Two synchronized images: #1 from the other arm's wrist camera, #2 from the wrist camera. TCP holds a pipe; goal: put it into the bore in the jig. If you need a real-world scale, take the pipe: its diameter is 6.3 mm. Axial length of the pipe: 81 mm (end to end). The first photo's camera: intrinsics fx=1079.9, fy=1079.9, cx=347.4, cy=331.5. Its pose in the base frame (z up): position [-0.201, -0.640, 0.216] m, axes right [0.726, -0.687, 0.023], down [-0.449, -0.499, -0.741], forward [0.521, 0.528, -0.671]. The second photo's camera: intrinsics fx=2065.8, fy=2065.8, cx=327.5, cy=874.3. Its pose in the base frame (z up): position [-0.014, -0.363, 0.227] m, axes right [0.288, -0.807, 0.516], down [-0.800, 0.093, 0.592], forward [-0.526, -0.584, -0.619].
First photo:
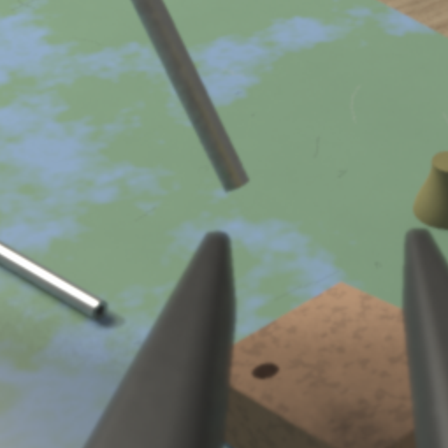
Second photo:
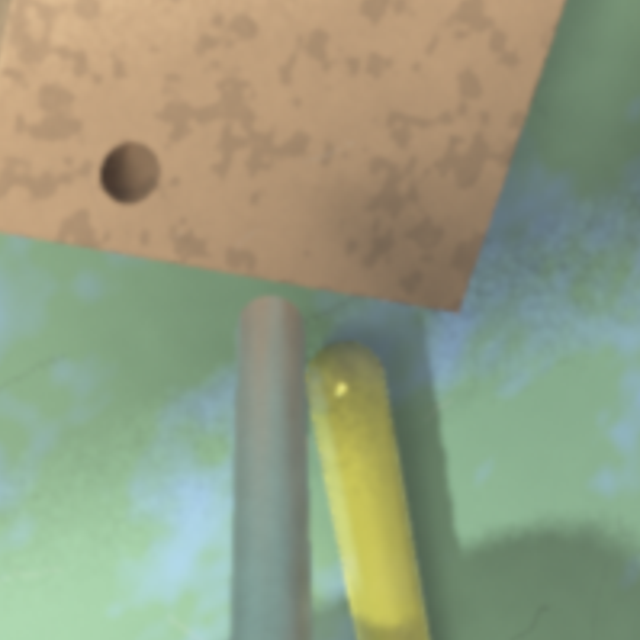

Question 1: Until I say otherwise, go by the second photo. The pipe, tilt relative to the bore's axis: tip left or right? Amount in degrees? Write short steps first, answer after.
Tip at [270, 327]
50 mm back along its center line: [271, 624]
If it were straight, that would be at [477, 596]
The difference has a component of 197.8 px left
At about 12.71 px/mm, that's 197.8 / 12.71 = 15.6 mm
Its back end leans asin(15.6 / 50) = 18° that way, so its tip points right
Answer: right, 18°

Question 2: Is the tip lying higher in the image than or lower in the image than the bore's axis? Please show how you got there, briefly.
Tip at [270, 327], bore at [130, 173]
Gap along the axis ≈ 50.0 mm
Pushed straight in, it lands at [129, 144]
Its miss has a component of 28.6 px toward the top of the picture
Scale that way ≈ 8.94 px/mm
Offset = 28.6 / 8.94 = 3.2 mm
Answer: higher
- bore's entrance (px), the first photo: [265, 370]
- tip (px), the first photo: [237, 185]
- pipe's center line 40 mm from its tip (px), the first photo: [156, 19]
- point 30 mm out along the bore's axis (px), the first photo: [244, 268]
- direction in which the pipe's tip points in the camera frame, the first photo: [0.39, 0.84, 0.38]
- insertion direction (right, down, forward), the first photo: [0.12, 0.83, 0.54]
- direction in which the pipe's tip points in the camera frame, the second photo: [-0.02, -0.64, 0.76]
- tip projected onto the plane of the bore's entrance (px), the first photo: [272, 364]
